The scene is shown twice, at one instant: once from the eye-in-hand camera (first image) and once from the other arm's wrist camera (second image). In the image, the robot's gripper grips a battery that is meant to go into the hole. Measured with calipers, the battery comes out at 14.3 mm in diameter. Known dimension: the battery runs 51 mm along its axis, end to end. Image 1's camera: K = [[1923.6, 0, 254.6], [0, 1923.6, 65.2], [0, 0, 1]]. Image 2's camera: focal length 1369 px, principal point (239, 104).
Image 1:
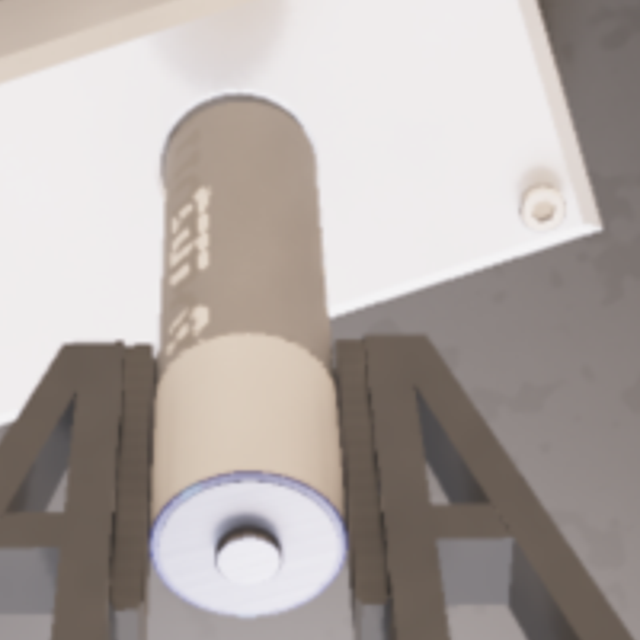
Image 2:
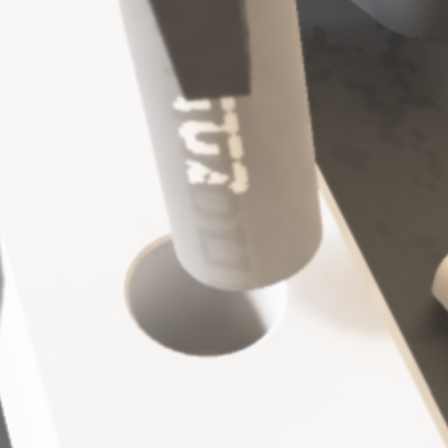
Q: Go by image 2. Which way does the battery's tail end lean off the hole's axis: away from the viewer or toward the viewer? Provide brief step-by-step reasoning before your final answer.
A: If it were straight, the battery would be seen about 40° from end-on
It's seen about 43° from end-on
Its tail end leans 43 - 40 = 3° away from the viewer, so its leading end points toward the viewer
So: Away
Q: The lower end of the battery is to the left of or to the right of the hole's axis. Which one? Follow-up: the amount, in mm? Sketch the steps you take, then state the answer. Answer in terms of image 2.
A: Leading end at (249, 236), hole at (205, 290)
Gap along the axis ≈ 8.4 mm
Pushed straight in, it lands at (242, 290)
Its miss has a component of 36.6 px to the right
Scale that way ≈ 10.05 px/mm
Offset = 36.6 / 10.05 = 3.6 mm
So: Right, 3.6 mm
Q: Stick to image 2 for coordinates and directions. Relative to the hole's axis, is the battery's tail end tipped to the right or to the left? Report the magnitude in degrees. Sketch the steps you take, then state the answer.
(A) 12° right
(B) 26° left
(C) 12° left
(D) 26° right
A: Leading end at (249, 236)
10 mm back along its center line: (235, 161)
If it were straight, that would be at (258, 164)
The difference has a component of 22.5 px to the left
At about 11.06 px/mm, that's 22.5 / 11.06 = 2.0 mm
Its tail end leans asin(2.0 / 10) = 12° that way, so its leading end points to the right
So: C
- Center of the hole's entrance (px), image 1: (237, 166)
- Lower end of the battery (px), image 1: (241, 164)
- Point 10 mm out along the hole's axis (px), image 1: (243, 206)
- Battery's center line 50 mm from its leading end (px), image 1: (248, 548)
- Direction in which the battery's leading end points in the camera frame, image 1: [-0.02, -0.51, 0.86]
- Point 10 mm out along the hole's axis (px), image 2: (211, 224)
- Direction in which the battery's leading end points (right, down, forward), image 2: [0.13, 0.74, 0.66]
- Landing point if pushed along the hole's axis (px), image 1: (236, 132)
